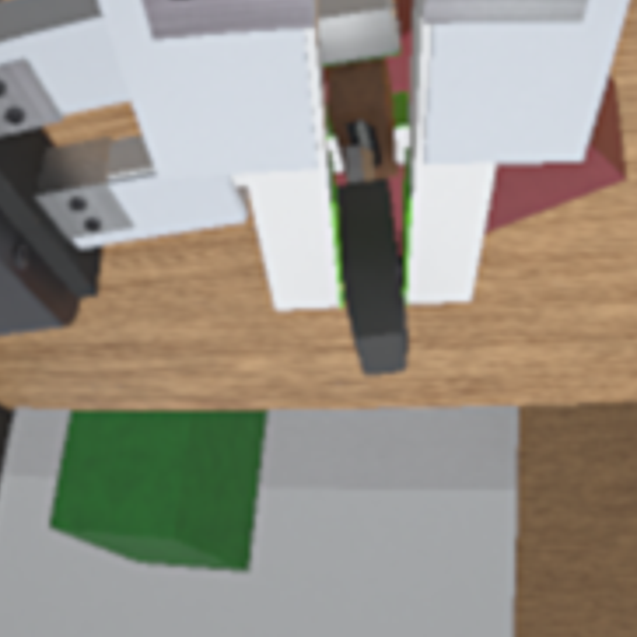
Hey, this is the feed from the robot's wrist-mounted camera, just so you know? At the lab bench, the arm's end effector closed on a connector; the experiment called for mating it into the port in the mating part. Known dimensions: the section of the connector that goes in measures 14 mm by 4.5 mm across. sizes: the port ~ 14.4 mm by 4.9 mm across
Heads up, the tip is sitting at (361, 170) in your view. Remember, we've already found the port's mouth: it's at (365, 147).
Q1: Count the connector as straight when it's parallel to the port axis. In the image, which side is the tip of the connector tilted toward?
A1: Left
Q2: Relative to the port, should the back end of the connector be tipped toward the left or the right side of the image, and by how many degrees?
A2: Toward the left side, 3 degrees
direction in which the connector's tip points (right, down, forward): [-0.10, -0.86, 0.49]
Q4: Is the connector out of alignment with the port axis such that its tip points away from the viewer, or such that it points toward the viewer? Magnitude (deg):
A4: 1° away
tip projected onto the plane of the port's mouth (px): (360, 156)
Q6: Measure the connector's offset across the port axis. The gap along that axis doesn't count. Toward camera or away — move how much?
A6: 2.6 mm toward the camera.
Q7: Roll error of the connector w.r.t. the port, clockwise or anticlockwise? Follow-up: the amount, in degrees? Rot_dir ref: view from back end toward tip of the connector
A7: 3° clockwise
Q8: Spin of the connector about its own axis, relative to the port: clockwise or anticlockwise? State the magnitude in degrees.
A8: 3° clockwise
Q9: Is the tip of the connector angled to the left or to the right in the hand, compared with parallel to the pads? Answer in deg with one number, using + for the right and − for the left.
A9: -3
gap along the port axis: 3.2 mm
